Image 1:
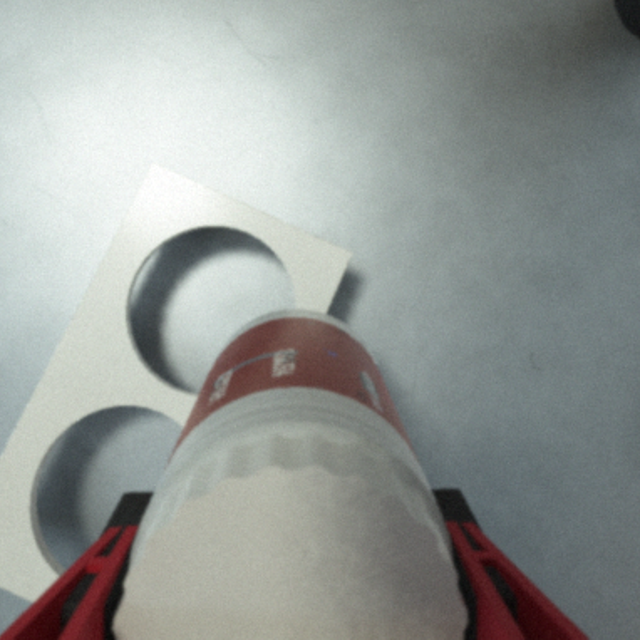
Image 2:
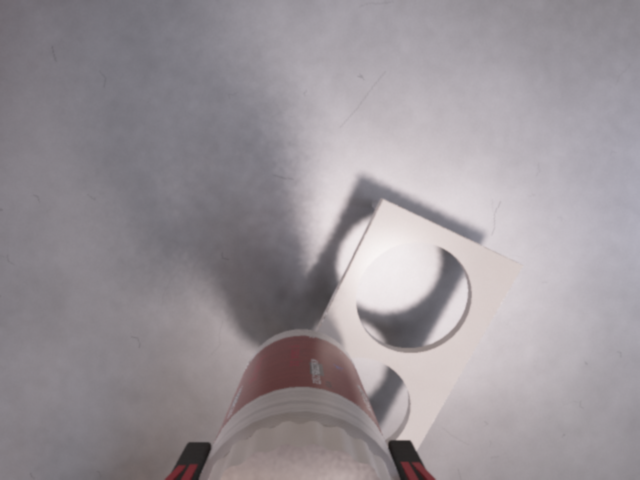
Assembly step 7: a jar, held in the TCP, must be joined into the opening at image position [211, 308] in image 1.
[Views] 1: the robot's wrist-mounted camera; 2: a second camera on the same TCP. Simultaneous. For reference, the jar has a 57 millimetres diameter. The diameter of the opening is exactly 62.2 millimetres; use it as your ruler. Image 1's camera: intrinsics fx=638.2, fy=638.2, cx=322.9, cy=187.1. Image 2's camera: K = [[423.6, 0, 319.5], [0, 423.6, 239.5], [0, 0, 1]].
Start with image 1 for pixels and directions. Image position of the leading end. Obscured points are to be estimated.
[294, 393]
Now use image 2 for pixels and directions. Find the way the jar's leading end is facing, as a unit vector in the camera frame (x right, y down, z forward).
[-0.04, -0.01, 1.00]
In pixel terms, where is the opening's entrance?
[355, 408]
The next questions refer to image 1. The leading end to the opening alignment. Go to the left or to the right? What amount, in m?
left, 0.0306 m
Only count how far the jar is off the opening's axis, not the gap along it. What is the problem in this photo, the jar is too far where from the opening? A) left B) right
B
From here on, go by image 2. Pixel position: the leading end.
[300, 385]
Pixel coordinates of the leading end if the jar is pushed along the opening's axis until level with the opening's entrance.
[301, 364]
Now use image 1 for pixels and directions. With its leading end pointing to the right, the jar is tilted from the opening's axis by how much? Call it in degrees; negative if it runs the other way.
0
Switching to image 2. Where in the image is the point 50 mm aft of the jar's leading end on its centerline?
[300, 433]
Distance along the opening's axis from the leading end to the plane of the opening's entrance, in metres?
0.0218 m
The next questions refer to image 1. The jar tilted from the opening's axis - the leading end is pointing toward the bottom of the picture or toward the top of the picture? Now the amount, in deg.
up, 11 deg
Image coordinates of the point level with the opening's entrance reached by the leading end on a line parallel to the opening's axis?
[294, 385]
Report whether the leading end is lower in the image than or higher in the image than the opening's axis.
lower
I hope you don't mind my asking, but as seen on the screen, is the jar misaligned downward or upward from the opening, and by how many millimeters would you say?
Downward, 27.2 mm
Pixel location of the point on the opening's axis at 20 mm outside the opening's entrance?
[204, 309]
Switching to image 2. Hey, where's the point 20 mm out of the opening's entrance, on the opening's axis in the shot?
[360, 431]
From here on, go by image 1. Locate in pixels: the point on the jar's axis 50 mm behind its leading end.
[294, 460]
